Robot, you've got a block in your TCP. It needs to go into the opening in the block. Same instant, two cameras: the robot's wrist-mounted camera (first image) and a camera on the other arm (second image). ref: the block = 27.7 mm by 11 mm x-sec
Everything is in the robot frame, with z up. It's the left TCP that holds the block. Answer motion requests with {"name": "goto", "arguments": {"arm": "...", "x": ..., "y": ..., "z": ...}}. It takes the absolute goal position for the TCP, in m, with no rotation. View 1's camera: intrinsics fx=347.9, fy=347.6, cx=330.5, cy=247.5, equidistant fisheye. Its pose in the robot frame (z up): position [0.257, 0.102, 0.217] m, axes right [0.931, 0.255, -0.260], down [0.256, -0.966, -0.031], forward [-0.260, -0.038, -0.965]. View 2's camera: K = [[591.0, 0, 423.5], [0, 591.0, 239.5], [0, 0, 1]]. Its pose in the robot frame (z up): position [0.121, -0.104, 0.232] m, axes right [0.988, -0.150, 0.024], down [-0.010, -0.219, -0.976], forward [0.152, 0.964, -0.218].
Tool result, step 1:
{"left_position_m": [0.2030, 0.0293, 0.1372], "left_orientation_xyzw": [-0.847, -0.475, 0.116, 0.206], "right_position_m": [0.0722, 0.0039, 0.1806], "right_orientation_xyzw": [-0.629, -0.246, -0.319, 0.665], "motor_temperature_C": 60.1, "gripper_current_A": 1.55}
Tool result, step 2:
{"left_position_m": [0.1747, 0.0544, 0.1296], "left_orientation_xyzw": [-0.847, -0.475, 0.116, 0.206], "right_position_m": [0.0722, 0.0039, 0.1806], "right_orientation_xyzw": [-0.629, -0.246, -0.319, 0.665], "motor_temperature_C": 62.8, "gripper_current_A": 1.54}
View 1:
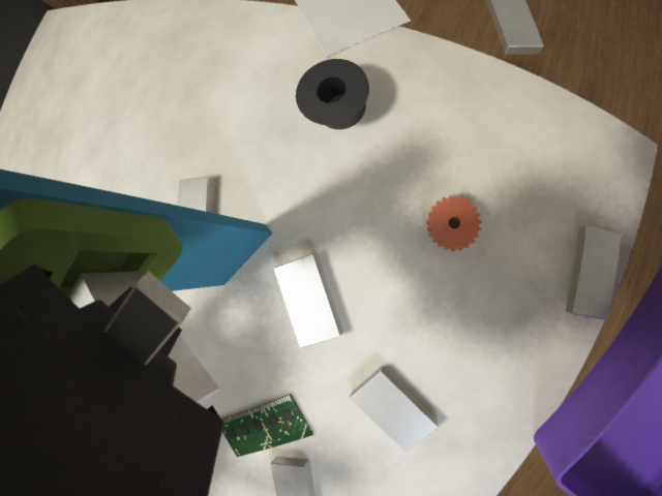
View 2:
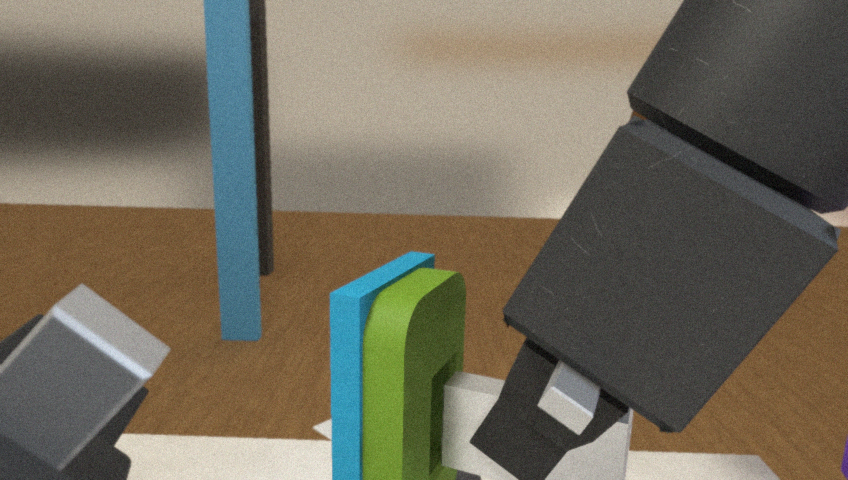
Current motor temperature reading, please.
62.8 C

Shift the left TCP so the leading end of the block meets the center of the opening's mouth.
{"name": "goto", "arguments": {"arm": "left", "x": 0.1739, "y": 0.0571, "z": 0.1273}}
